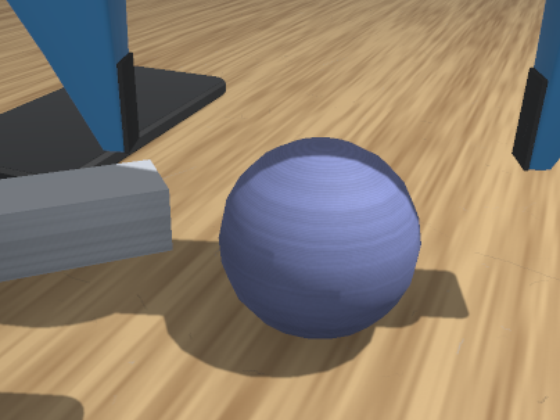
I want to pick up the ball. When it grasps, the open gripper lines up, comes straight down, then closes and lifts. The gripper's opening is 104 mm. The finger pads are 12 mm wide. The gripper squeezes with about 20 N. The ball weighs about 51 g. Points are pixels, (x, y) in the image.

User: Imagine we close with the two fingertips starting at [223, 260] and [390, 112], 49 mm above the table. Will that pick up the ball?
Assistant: No
